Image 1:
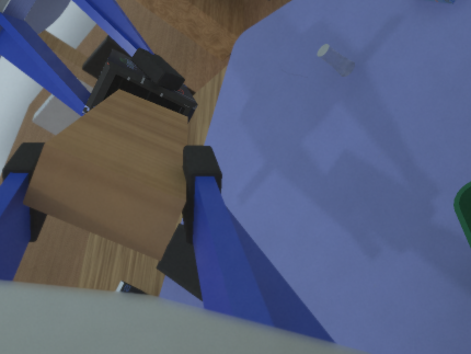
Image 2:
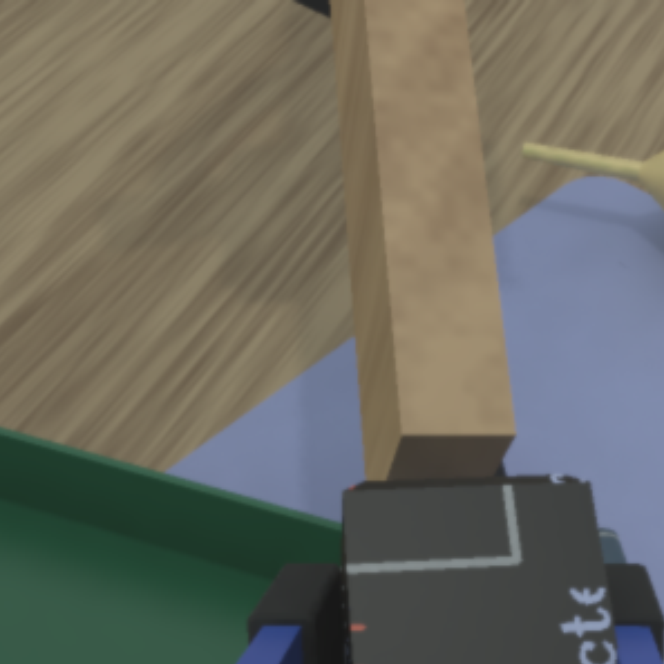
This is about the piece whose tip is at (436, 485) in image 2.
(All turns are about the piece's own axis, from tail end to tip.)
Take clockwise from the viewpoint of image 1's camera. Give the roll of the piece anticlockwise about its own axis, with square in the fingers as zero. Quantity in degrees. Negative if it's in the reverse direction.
-20.7
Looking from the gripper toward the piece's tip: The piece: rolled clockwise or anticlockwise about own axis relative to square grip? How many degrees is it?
20.7° clockwise
